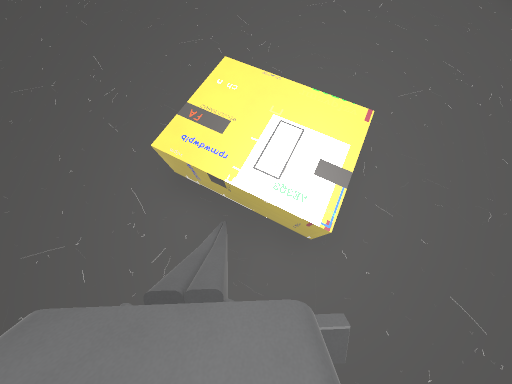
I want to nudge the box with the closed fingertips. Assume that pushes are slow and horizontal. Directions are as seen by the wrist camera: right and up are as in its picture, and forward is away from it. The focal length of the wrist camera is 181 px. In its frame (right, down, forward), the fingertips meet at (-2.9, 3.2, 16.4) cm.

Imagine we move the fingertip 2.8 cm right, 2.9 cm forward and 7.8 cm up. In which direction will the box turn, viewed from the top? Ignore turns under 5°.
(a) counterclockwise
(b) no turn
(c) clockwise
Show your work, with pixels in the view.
The push goes from (224, 227) to (255, 148).
In the view, it goes mostly up.
The center of mass is at (266, 143). Projected to the push's height, it's at (265, 151).
The push's line passes left of the center of mass.
Pushing up, left of the center of mass, turns it clockwise.
Answer: c

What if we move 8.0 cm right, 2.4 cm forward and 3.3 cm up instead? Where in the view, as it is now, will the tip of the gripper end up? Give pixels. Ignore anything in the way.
(305, 191)

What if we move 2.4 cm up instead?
(224, 200)
